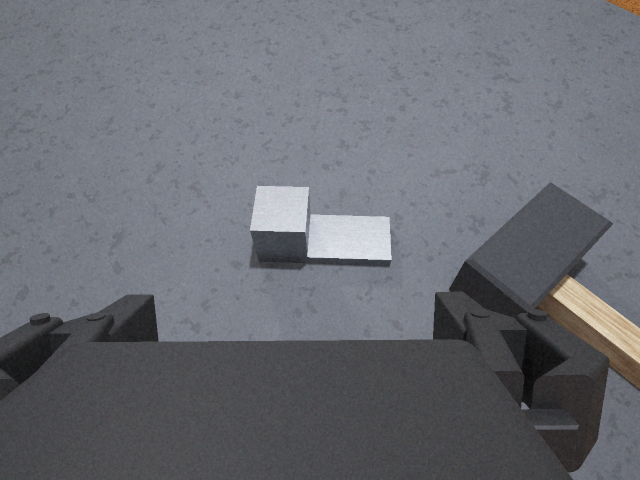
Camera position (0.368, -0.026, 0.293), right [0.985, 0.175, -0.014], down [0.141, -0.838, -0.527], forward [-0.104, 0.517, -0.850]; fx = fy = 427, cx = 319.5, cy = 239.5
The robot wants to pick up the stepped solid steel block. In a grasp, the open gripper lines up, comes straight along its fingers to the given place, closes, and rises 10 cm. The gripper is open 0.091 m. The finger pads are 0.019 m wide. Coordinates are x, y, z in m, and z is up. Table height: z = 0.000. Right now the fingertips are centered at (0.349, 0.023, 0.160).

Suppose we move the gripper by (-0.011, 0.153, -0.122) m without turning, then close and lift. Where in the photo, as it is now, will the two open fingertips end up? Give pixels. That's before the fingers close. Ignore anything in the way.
(272, 189) and (392, 187)

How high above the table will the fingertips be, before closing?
0.038 m

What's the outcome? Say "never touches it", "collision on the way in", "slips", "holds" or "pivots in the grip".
collision on the way in
